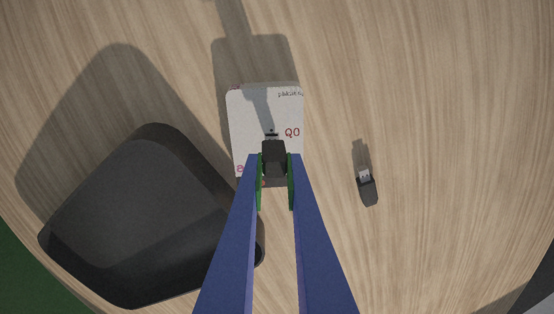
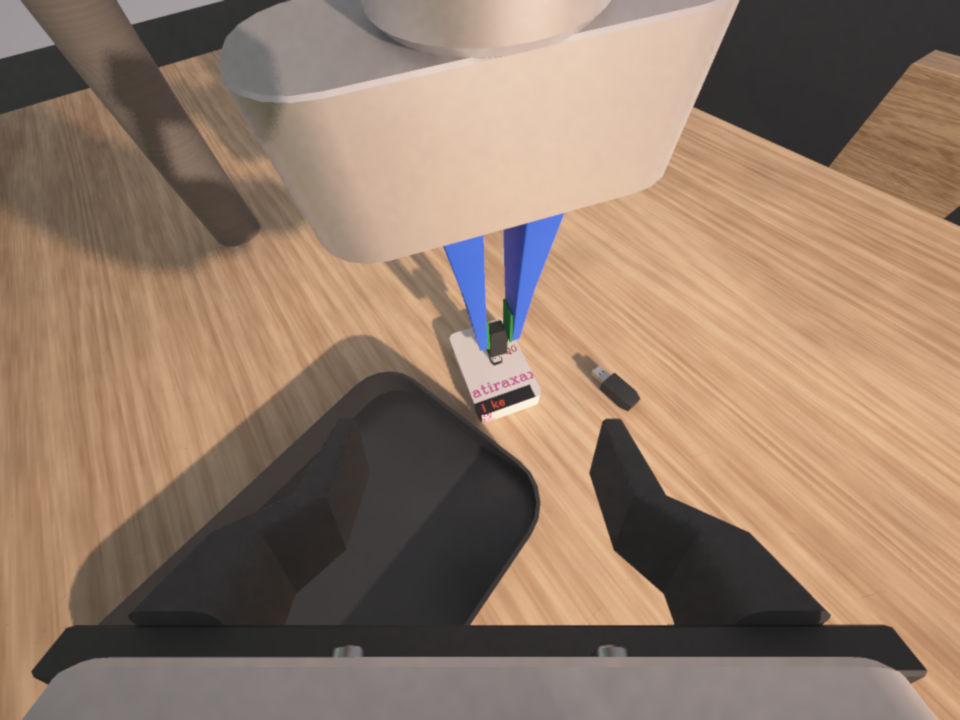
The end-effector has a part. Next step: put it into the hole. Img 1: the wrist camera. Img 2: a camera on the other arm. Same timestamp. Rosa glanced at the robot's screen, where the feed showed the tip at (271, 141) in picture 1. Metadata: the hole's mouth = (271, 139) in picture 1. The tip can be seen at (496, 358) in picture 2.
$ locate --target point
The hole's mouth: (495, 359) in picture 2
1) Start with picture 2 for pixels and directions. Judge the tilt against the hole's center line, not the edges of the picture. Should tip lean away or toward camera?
away
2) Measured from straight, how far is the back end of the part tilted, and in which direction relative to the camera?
2.8°, away from the camera
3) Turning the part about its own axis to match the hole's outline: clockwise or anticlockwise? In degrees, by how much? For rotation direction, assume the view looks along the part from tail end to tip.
Anticlockwise, 2.3°
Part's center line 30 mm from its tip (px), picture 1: (274, 162)
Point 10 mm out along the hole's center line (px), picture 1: (272, 146)
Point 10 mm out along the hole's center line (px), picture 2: (495, 352)
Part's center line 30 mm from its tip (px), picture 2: (496, 334)
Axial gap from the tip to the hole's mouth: 2.7 mm
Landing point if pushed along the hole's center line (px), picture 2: (496, 359)
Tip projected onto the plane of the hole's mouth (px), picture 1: (271, 139)
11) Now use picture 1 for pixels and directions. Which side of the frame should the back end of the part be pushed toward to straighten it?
Left
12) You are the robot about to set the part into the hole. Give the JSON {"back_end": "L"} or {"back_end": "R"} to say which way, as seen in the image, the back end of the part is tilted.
{"back_end": "R"}
